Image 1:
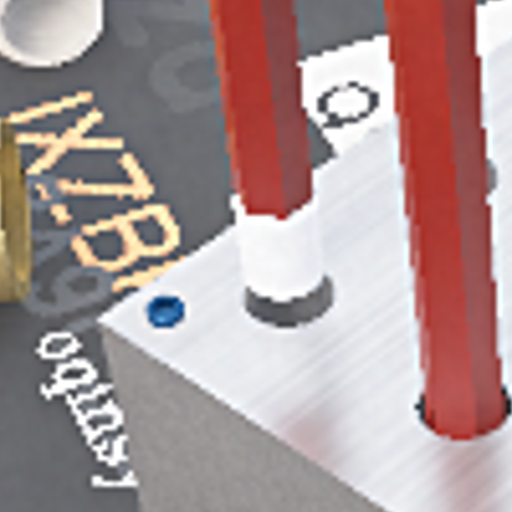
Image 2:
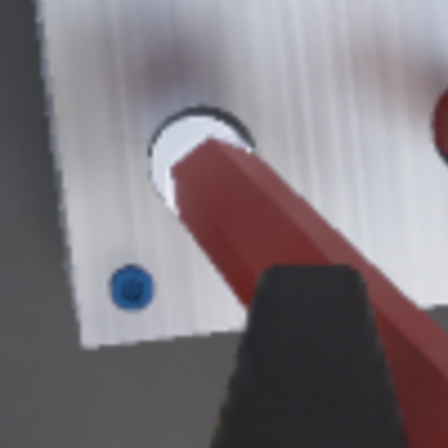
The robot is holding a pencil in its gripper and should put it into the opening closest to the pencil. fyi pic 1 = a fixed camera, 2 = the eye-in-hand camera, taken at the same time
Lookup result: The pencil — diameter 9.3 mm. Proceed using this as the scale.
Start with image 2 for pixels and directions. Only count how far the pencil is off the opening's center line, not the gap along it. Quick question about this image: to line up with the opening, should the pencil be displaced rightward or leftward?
It should be displaced rightward.
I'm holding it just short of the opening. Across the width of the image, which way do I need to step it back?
To the right.
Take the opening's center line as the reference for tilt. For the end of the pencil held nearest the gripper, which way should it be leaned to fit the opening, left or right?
left
